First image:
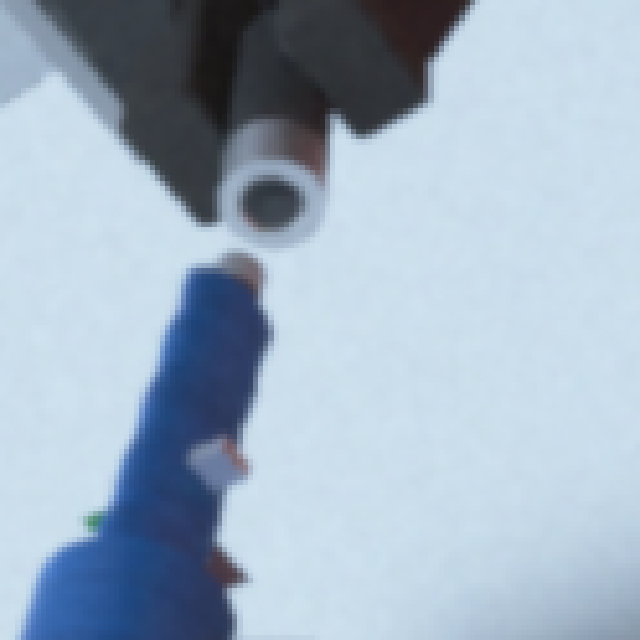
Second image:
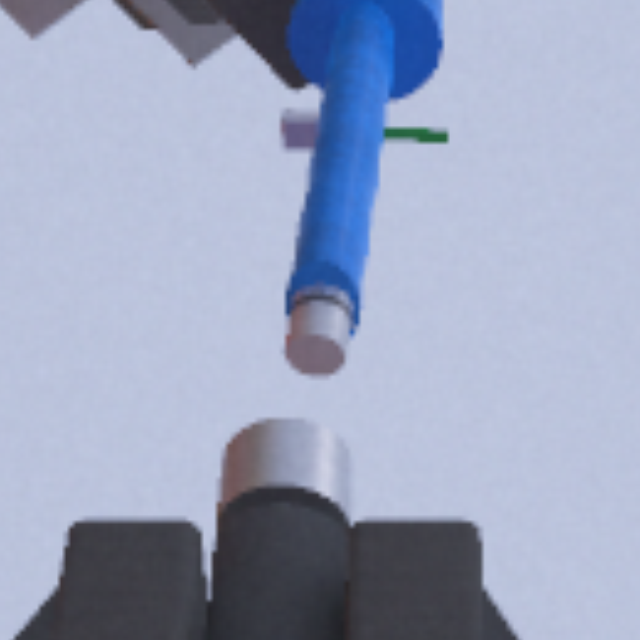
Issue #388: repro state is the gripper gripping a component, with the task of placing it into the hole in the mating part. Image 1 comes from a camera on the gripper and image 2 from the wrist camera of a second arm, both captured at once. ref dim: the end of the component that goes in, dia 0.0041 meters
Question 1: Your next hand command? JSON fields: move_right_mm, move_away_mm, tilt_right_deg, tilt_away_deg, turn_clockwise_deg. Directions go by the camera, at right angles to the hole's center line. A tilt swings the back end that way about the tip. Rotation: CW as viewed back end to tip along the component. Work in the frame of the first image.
{"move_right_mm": 1.8, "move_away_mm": -0.1, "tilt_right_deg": 6, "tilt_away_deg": 0, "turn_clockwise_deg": 0}
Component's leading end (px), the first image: (239, 273)
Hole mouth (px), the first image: (272, 205)
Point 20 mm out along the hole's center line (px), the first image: (254, 374)
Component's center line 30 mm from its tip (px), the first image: (149, 564)
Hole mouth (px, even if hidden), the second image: (287, 464)
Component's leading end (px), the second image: (314, 355)
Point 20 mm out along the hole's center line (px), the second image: (299, 259)
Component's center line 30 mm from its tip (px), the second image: (359, 73)
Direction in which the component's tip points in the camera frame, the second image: [-0.08, 0.69, -0.72]
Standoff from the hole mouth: 9 mm
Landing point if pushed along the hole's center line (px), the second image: (310, 451)
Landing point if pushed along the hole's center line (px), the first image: (247, 203)
